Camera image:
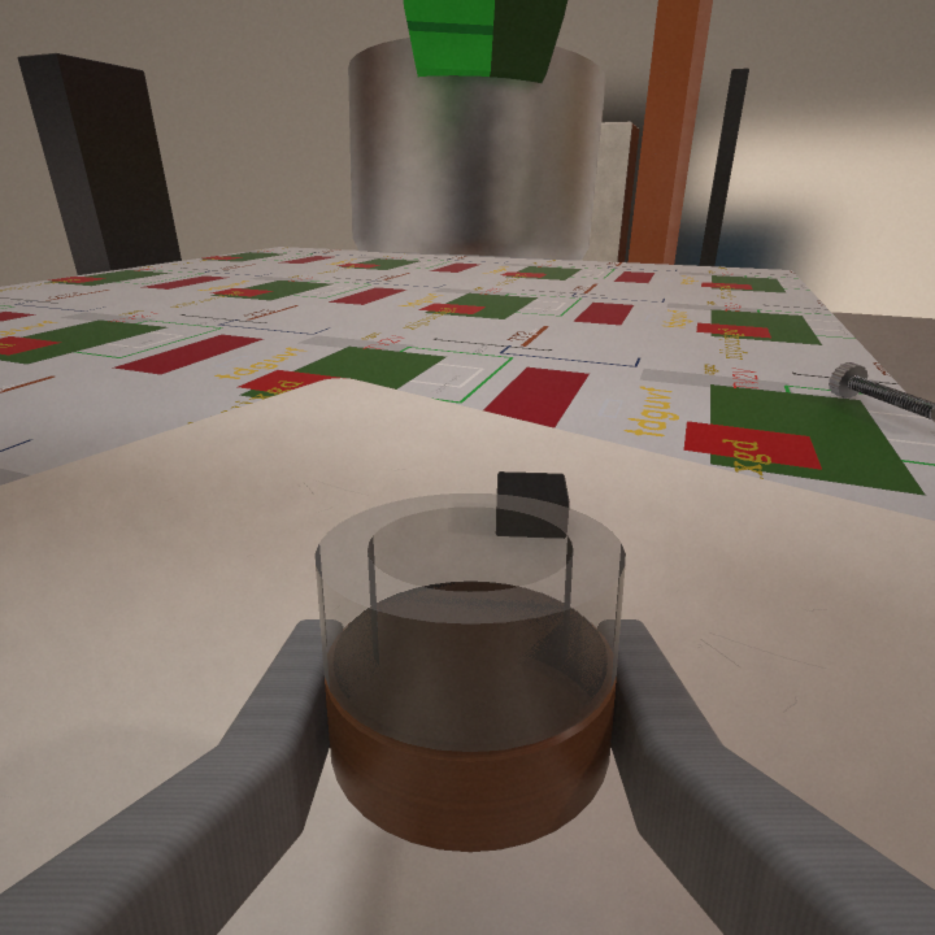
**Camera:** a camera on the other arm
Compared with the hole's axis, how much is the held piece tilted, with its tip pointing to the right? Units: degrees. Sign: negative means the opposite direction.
-2.3
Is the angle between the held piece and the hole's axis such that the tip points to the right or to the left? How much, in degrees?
2.3° left
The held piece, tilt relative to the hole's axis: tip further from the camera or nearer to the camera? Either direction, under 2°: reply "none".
further
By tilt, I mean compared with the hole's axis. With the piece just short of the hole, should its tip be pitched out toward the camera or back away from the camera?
Out toward the camera
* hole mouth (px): (470, 542)
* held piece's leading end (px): (470, 255)
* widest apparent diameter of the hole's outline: 205 px
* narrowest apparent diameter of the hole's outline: 84 px
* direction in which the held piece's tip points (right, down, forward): [-0.04, 0.94, 0.33]
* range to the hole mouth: 7.8 cm
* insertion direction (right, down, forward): [0.00, 0.96, 0.28]
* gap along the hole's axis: 36.1 mm
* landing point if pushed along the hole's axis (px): (470, 542)
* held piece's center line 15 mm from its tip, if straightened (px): (470, 110)
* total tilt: 4.0°
